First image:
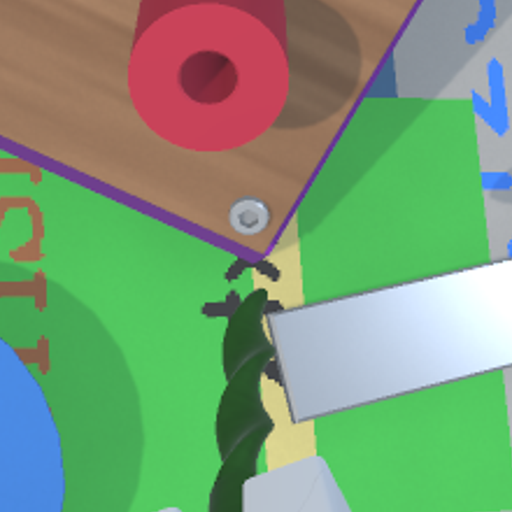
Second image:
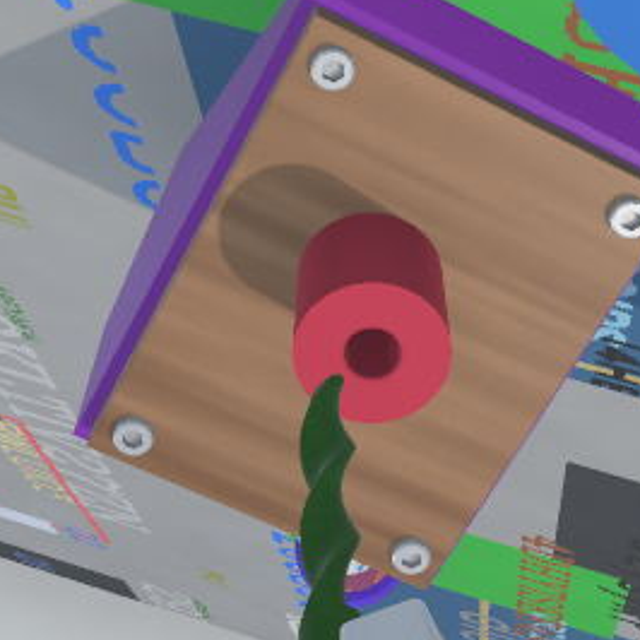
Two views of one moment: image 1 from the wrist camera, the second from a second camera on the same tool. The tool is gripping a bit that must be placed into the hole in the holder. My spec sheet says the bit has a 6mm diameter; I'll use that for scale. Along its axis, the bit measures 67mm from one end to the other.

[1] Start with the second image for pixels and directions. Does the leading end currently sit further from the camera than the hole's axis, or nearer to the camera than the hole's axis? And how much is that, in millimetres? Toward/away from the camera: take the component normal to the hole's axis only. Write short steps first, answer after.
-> The second image: leading end at (326, 393), hole at (372, 354)
The first image: leading end at (251, 308), hole at (208, 79)
Let g be the gap along the axis, d the offset away from the second image's camera, and s the offset to the right in the second image
s ≈ -5.5 mm
In the second image it looks 4.1 mm out along the axis: 0.48 g + 0.88 d + 0.02 s = 4.1
In the first image it looks 25.9 mm out along the axis: 0.4 g - 0.92 d + 0.07 s = 25.9
Solving: g = 34.0 mm, d = -13.8 mm
So: 13.8 mm nearer
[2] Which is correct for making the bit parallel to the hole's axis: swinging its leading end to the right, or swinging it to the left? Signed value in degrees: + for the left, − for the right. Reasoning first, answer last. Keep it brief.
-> Leading end at (326, 393)
30 mm back along its center line: (330, 572)
If it were straight, that would be at (322, 555)
The difference has a component of 7.9 px to the right
At about 10.78 px/mm, that's 7.9 / 10.78 = 0.7 mm
Its back end leans asin(0.7 / 30) = 1° that way, so its leading end points to the left
So: -1
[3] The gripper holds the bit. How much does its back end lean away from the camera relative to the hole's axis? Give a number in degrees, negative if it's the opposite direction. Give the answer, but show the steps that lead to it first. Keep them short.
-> If it were straight, the bit would be seen about 30° from end-on
It's seen about 34° from end-on
Its back end leans 34 - 30 = 4° further from the camera, so its leading end points nearer to the camera
So: 4
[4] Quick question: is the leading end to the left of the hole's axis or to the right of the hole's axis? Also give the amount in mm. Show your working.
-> Leading end at (326, 393), hole at (372, 354)
Gap along the axis ≈ 34.5 mm
Pushed straight in, it lands at (329, 260)
Its miss has a component of 42.2 px to the left
Scale that way ≈ 7.64 px/mm
Offset = 42.2 / 7.64 = 5.5 mm
So: 5.5 mm left
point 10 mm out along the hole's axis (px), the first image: (206, 110)
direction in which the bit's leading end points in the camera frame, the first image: [0.00, -0.36, 0.93]
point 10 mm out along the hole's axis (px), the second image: (373, 391)
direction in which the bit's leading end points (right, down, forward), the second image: [-0.05, -0.48, 0.87]
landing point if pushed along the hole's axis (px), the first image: (251, 173)
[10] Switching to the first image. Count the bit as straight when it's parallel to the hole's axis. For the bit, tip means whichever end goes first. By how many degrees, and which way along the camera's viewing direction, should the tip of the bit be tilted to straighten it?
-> 4° toward the camera
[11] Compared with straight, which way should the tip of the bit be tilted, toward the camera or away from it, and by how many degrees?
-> Toward the camera, 4°
